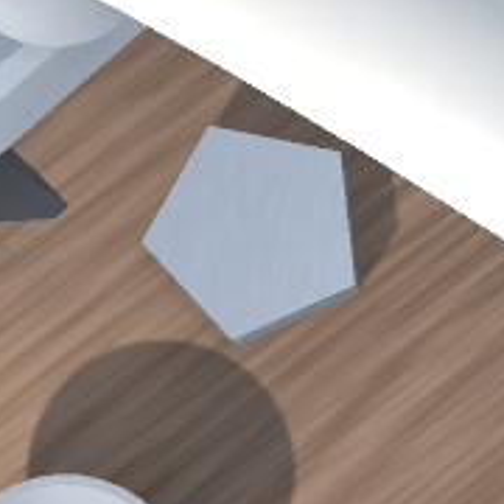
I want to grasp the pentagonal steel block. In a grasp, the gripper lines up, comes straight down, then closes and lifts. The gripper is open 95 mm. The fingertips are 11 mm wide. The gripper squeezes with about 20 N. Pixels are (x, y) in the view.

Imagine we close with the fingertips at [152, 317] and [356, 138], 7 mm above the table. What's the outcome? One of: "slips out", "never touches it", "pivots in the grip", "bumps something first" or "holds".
holds
